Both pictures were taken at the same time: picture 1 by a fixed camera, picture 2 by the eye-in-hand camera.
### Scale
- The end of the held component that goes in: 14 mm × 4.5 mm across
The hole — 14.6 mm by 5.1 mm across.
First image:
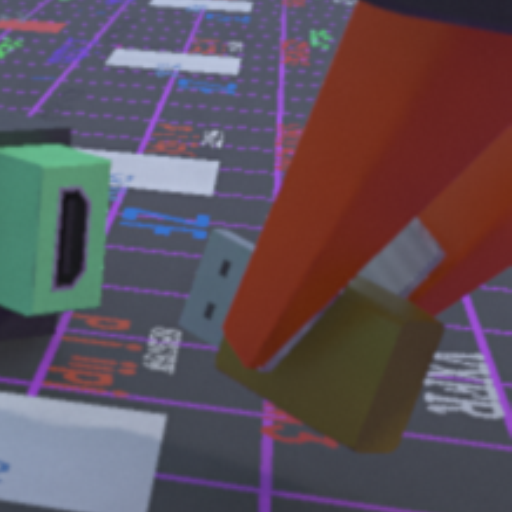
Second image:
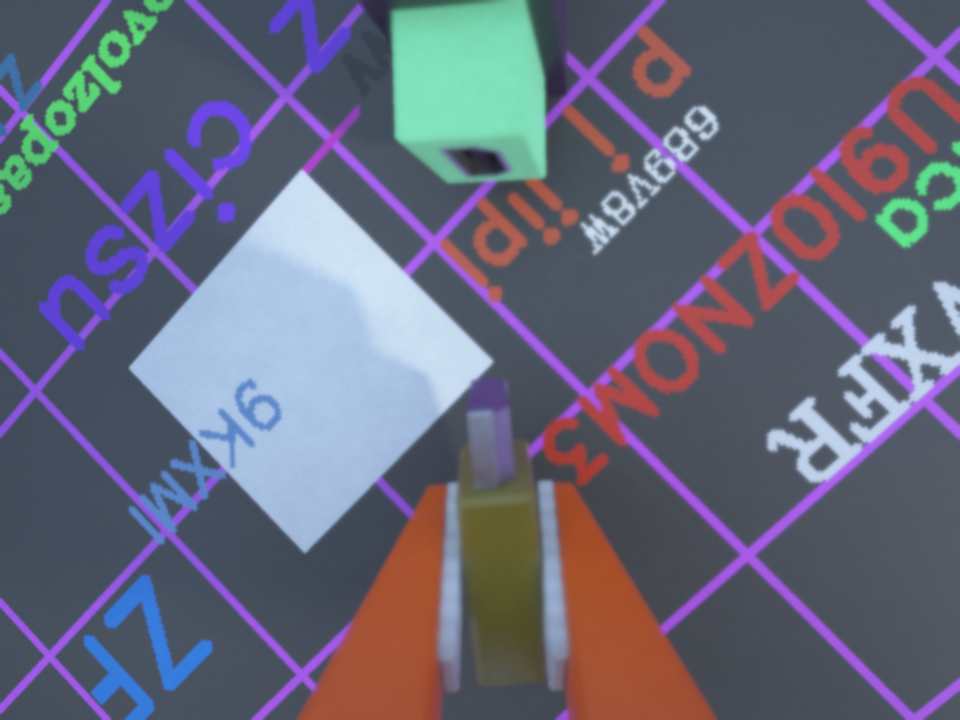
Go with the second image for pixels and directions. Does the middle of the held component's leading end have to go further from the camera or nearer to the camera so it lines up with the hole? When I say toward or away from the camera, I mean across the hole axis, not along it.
further
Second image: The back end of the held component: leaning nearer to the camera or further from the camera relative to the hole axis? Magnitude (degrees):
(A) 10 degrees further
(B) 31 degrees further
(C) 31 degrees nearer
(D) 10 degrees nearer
A
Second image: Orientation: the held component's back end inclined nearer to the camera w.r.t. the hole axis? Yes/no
no
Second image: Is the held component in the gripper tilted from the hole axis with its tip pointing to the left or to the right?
left
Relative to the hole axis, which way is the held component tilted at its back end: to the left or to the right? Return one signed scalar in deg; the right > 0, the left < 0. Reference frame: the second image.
4
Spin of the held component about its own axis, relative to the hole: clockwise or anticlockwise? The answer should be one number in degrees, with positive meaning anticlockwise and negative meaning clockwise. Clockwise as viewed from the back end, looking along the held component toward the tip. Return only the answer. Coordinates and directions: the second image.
-9
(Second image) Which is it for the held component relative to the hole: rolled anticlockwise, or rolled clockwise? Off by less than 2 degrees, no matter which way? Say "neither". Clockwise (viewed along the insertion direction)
clockwise
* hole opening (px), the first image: (72, 238)
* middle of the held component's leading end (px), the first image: (205, 277)
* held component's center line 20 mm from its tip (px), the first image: (321, 343)
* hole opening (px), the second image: (480, 162)
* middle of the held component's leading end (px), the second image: (488, 393)
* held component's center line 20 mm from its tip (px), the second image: (502, 549)
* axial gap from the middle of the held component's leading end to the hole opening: 26.5 mm
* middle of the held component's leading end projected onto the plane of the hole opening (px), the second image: (483, 161)
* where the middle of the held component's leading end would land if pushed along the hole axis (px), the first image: (75, 232)
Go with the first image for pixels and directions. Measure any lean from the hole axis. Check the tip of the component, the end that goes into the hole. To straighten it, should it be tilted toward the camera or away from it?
Away from it
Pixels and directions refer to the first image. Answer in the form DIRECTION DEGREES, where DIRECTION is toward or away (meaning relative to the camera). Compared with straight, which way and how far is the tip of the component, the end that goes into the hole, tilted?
toward 6
